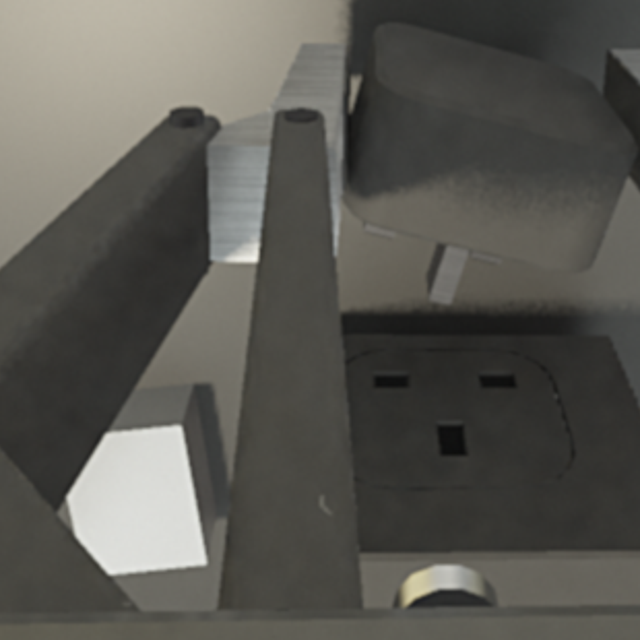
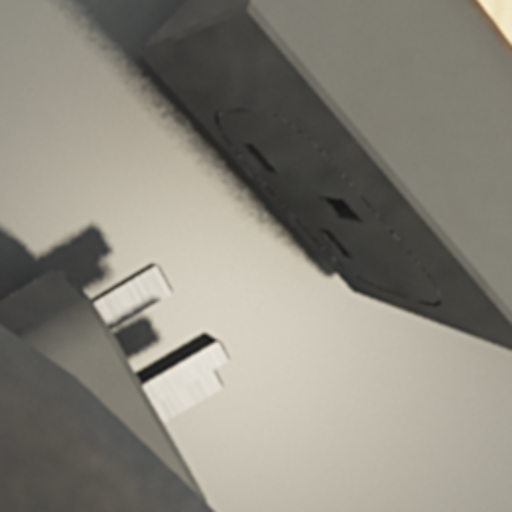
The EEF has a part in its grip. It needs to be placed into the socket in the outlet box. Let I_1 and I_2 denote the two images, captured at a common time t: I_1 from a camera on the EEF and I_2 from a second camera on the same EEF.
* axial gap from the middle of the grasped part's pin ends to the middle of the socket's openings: 29 mm
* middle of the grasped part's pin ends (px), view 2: (205, 335)

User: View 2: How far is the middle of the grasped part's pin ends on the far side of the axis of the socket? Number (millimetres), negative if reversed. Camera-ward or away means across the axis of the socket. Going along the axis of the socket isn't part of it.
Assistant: +4

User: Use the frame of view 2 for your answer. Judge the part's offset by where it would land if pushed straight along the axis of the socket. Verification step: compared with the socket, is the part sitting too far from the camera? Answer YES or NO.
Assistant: YES

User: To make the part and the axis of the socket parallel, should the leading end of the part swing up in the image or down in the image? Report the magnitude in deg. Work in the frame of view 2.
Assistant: up, 13°

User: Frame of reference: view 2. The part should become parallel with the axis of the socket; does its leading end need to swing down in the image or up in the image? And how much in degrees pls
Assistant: up, 13°

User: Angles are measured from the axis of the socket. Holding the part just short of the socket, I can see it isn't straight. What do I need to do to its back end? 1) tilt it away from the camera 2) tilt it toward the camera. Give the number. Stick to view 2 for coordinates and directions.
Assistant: 1
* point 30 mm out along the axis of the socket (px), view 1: (455, 274)
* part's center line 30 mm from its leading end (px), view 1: (482, 127)
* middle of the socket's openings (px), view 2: (320, 205)
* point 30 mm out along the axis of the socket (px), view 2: (193, 326)
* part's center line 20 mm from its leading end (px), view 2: (110, 390)
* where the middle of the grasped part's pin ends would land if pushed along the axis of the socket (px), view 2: (327, 219)
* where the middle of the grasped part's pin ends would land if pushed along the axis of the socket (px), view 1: (428, 402)
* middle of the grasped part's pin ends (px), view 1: (434, 270)
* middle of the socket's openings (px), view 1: (448, 411)

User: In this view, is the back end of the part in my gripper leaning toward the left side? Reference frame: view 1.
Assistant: No
